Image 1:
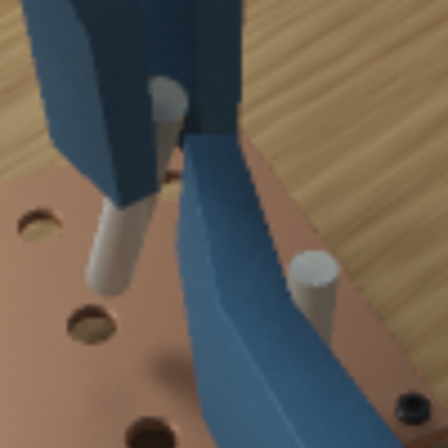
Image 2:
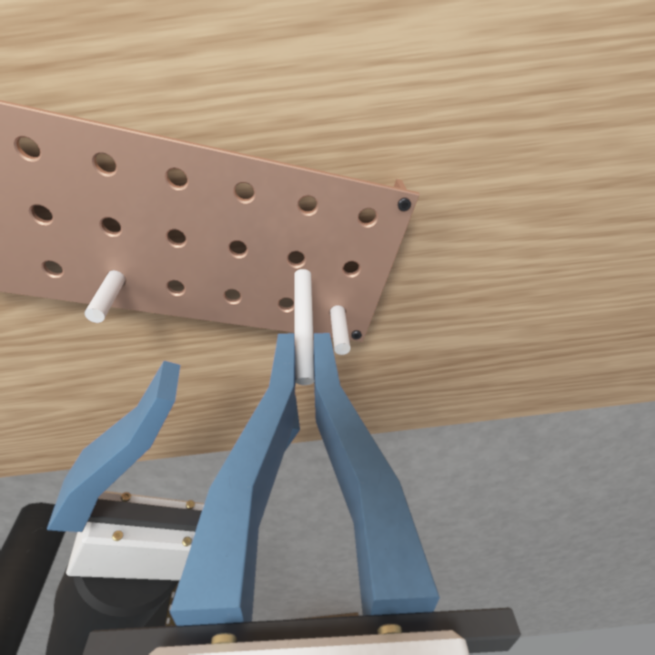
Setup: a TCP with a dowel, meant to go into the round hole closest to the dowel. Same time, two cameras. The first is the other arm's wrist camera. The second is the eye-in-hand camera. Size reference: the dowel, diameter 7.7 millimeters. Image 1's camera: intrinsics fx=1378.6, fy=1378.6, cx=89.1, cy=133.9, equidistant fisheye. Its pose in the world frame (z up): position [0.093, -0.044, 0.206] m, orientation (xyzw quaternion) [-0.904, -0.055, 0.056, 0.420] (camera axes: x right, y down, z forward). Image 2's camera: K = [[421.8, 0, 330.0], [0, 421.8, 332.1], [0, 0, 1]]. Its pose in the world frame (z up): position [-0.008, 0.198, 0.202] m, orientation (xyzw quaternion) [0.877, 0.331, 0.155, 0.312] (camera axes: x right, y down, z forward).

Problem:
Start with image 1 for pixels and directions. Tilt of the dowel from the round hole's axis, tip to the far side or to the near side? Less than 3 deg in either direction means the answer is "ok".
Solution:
far side

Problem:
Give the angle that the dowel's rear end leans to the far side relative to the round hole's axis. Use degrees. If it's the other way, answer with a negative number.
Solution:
-17.0
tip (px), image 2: (302, 274)
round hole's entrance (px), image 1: (93, 324)
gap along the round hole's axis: 11.3 mm

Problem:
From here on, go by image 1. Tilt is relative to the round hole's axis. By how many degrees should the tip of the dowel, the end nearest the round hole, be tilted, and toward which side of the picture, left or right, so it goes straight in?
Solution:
9.3° to the right

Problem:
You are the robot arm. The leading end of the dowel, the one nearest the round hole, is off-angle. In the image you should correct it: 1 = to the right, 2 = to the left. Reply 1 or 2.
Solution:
1
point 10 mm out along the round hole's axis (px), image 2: (296, 270)
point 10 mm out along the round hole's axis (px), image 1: (90, 285)
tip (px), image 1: (108, 277)
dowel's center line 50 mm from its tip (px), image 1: (156, 113)
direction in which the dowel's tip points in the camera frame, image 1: [-0.12, 0.55, 0.83]
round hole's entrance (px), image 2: (296, 259)
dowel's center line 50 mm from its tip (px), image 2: (304, 373)
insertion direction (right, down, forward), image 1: [0.05, 0.77, 0.64]
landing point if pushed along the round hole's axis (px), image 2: (302, 261)
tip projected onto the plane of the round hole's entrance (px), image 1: (111, 322)
